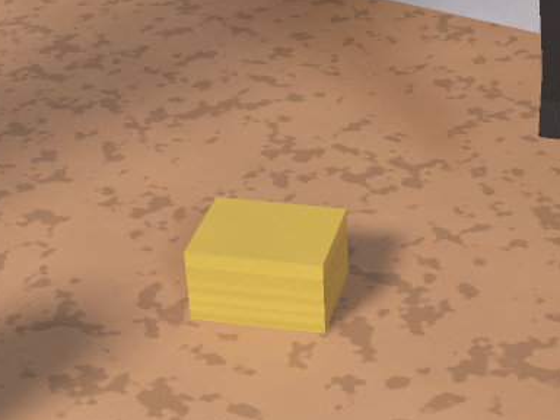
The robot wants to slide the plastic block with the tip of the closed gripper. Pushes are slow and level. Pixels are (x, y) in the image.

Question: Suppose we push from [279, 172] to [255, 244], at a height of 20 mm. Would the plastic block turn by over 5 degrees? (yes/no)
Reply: yes
